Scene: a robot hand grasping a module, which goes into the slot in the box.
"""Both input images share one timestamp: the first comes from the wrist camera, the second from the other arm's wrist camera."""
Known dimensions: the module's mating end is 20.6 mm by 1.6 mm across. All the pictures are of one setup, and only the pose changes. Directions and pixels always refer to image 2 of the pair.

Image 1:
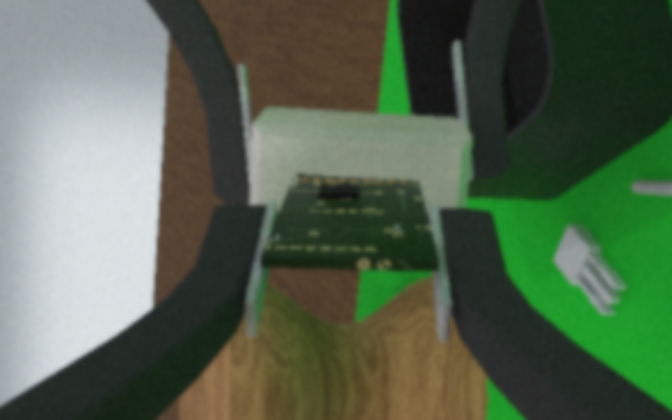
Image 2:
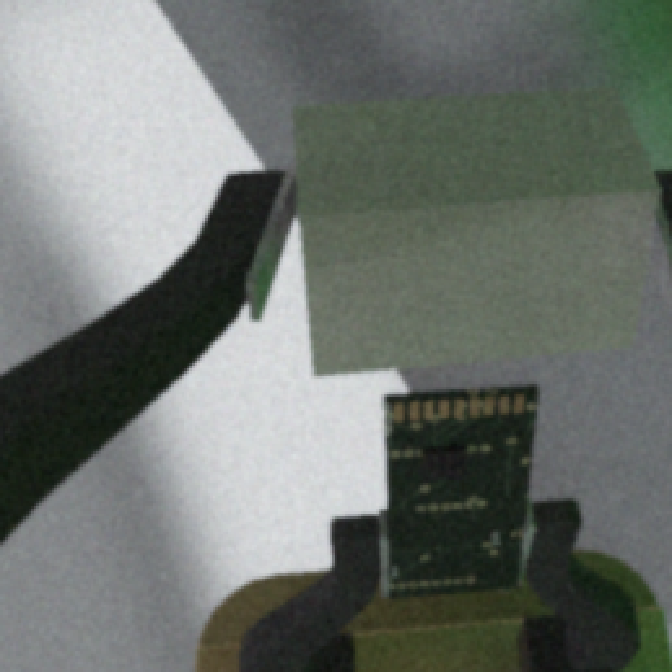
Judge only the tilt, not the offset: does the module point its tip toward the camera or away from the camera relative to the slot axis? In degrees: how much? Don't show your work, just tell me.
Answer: 0 degrees
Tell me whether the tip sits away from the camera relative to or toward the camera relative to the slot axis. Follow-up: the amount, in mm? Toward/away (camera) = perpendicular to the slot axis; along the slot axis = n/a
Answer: toward, 2.6 mm
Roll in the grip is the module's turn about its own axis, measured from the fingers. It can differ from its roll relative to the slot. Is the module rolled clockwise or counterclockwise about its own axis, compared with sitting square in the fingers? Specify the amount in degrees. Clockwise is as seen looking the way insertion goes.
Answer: 0 degrees
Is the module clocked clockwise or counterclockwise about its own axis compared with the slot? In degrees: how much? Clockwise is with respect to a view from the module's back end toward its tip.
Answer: counterclockwise, 2 degrees
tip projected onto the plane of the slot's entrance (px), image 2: (463, 330)

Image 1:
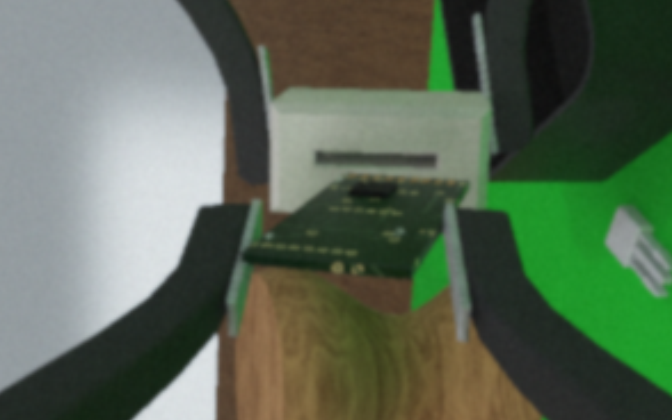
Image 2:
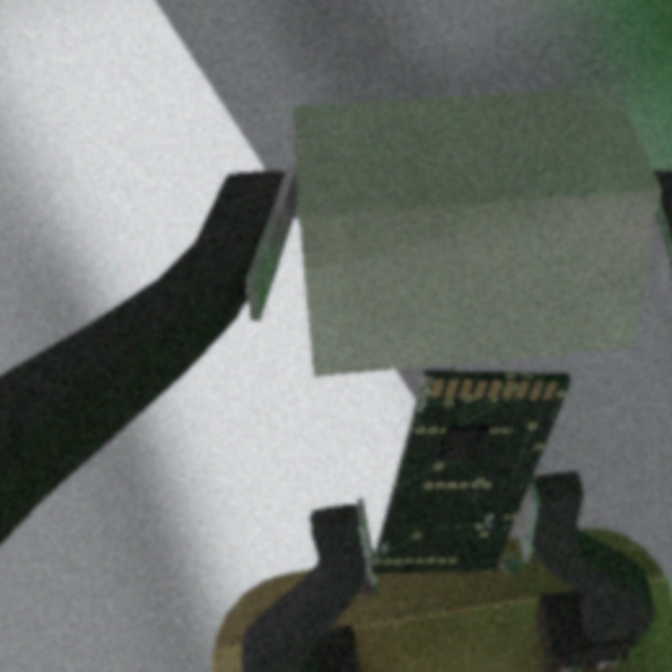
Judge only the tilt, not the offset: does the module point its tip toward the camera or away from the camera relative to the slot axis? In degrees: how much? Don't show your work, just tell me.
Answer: away, 1 degree
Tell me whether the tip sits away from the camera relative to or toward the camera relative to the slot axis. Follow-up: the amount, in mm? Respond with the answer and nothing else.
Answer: away, 2.0 mm
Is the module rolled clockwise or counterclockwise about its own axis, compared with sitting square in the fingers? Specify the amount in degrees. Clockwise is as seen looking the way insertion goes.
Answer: 0 degrees
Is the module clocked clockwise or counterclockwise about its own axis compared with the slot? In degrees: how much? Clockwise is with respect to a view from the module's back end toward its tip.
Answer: 0 degrees
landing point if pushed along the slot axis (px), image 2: (503, 306)

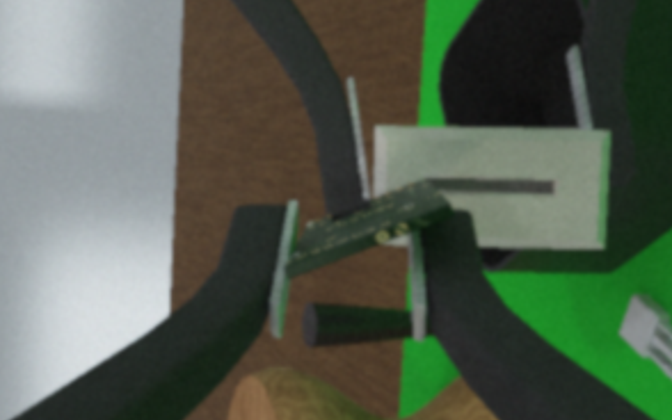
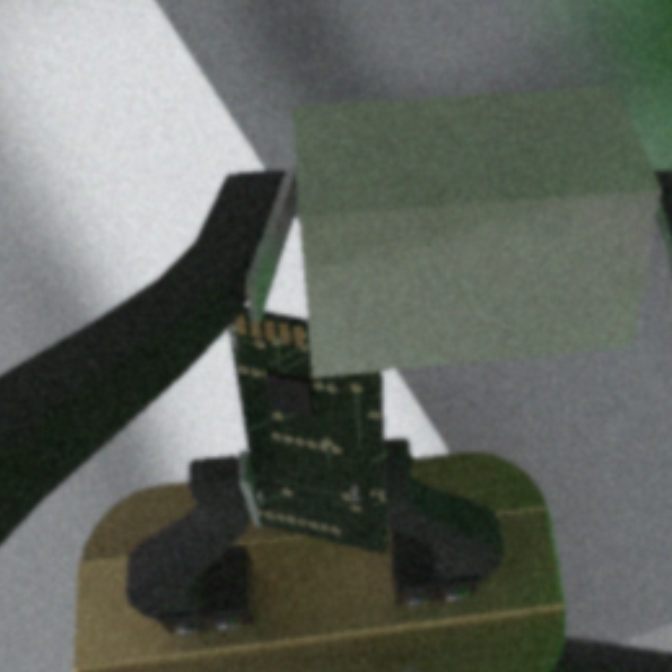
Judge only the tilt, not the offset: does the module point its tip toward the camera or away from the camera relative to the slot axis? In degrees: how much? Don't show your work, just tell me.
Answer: 0 degrees
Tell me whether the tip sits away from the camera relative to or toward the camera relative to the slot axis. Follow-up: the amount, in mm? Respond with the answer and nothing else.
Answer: away, 2.0 mm
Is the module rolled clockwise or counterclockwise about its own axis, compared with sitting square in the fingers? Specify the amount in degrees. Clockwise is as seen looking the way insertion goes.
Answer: counterclockwise, 22 degrees
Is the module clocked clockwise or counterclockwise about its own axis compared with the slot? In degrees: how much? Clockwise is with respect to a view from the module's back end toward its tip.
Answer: counterclockwise, 22 degrees
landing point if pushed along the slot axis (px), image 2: (301, 310)

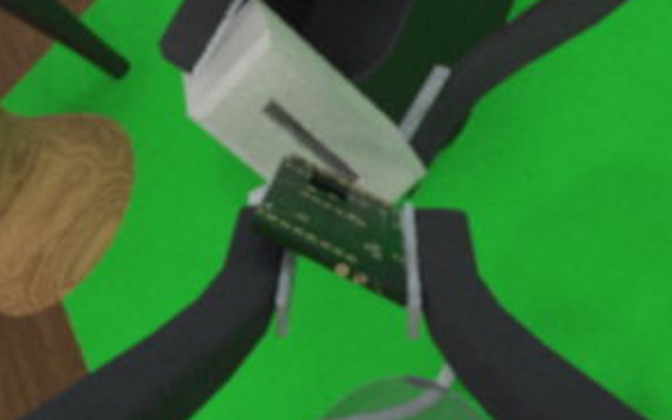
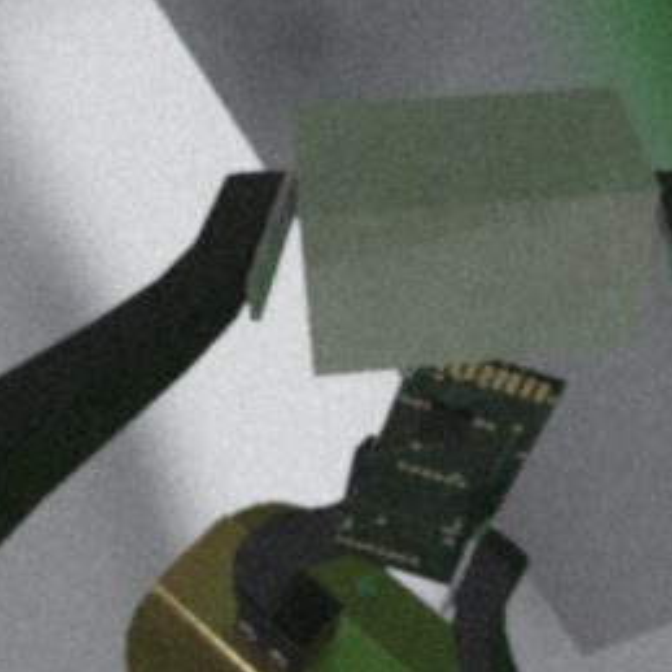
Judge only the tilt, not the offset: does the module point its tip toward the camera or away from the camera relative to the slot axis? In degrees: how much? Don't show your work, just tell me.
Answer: away, 4 degrees
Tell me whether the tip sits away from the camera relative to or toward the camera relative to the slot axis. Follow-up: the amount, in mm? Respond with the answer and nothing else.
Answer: away, 1.0 mm
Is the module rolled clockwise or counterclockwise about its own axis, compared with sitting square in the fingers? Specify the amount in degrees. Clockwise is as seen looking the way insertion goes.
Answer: clockwise, 27 degrees
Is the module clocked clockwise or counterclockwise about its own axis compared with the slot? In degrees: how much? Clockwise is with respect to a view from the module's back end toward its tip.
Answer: counterclockwise, 16 degrees
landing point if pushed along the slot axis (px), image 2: (496, 311)
